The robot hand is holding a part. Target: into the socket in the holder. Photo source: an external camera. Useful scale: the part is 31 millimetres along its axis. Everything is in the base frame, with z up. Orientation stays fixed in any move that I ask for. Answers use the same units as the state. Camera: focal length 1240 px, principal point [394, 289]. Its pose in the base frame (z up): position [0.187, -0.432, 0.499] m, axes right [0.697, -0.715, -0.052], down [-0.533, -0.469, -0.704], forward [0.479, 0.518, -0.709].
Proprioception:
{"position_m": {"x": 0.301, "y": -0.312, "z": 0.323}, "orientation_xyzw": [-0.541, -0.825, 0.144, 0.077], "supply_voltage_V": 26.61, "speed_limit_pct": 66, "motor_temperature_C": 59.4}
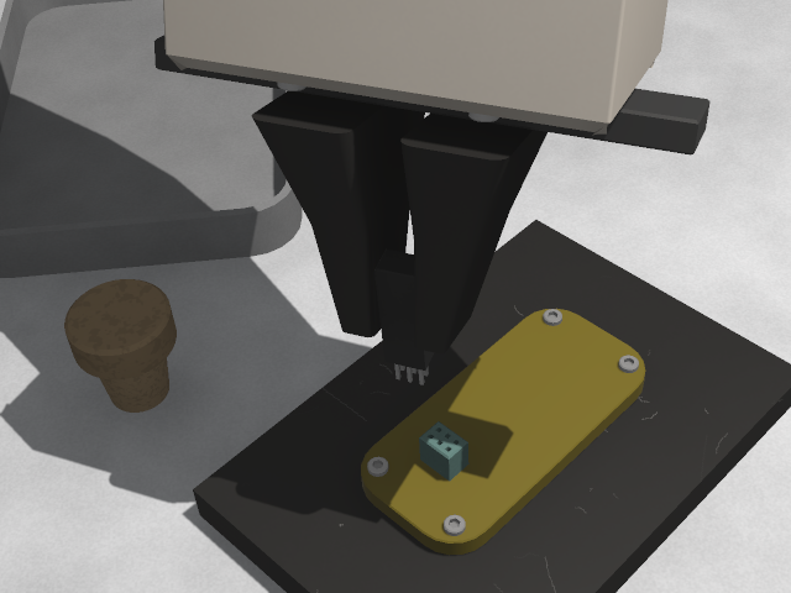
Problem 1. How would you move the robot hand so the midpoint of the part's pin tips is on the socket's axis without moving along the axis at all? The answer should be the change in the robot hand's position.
{"x": 0.005, "y": -0.003, "z": 0.000}
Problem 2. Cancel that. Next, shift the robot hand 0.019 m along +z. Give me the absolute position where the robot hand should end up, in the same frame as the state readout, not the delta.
{"x": 0.301, "y": -0.312, "z": 0.342}
